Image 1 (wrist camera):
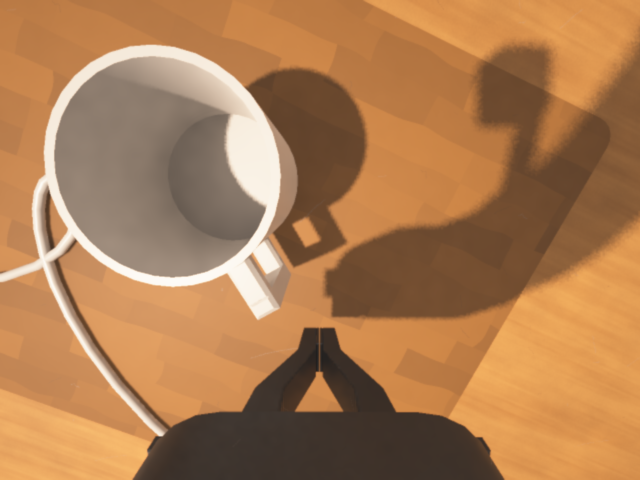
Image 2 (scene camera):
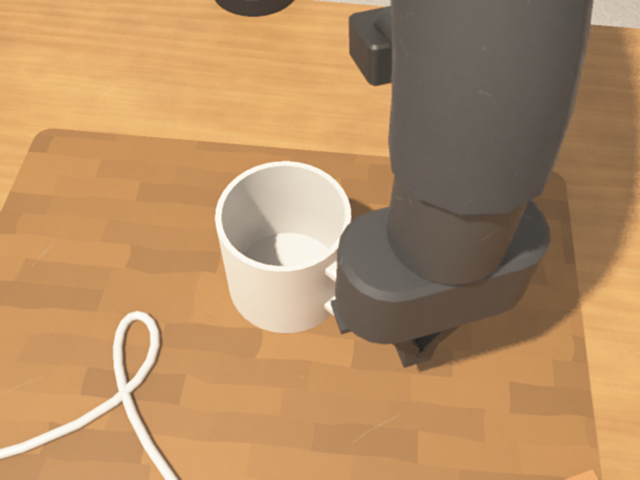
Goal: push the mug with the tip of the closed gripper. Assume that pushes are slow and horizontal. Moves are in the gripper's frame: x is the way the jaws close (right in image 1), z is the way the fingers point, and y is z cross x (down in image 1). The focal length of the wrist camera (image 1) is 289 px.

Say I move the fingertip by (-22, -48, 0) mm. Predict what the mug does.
It slides along with almost no turn.

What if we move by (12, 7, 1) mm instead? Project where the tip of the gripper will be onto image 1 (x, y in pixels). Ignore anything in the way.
(338, 350)

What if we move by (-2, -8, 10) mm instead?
(316, 320)

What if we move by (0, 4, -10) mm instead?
(319, 357)

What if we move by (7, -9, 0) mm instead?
(331, 327)

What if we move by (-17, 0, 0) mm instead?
(291, 340)

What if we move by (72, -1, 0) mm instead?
(439, 339)
